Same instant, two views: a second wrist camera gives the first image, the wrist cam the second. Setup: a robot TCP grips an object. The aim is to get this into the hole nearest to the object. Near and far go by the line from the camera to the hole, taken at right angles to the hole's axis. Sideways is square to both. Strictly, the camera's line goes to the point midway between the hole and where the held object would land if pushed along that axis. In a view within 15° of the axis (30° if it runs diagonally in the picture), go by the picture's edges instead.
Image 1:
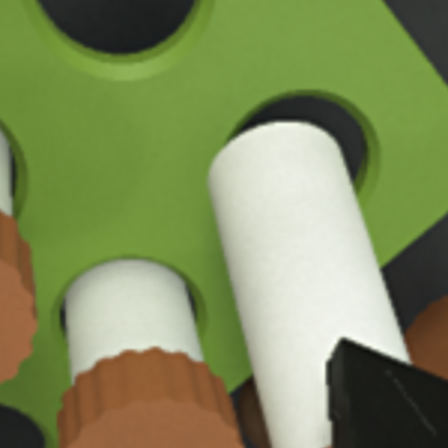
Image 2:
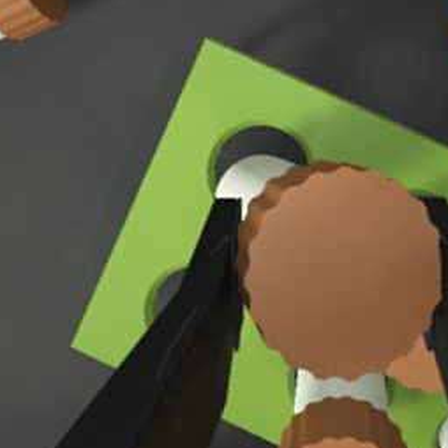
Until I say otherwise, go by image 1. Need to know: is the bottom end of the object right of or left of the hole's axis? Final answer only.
left
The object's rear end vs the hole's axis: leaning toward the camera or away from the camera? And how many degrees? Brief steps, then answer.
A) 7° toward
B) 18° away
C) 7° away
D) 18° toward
If it were straight, the object would be seen about 29° from end-on
It's seen about 47° from end-on
Its rear end leans 47 - 29 = 18° away from the camera, so its leading end points toward the camera
=> B
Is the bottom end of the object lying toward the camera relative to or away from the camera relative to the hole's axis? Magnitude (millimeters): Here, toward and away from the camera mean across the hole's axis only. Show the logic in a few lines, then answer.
Image 1: leading end at (274,171), hole at (301,171)
Image 2: leading end at (260,200), hole at (261,174)
Let g be the gap along the axis, d the offset away from image 1's camera, and s the offset to the right in image 1
s ≈ -4.7 mm
In image 1 it looks -2.1 mm out along the axis: 0.49 g + 0.87 d + 0.02 s = -2.1
In image 2 it looks 6.9 mm out along the axis: 0.28 g - 0.91 d - 0.31 s = 6.9
Solving: g = 4.2 mm, d = -4.7 mm
=> toward, 4.7 mm
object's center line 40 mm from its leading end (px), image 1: (323,342)
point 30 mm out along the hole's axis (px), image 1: (337,250)
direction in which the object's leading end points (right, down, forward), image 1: [-0.24, -0.87, 0.44]
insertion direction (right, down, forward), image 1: [-0.23, -0.68, 0.70]
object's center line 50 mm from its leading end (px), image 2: (300,232)
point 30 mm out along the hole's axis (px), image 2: (246,205)
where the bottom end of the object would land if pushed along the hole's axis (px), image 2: (262,196)
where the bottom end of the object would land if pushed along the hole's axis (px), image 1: (270,161)
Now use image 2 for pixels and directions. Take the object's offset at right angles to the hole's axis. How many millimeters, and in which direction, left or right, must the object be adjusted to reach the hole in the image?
2.8 mm, left
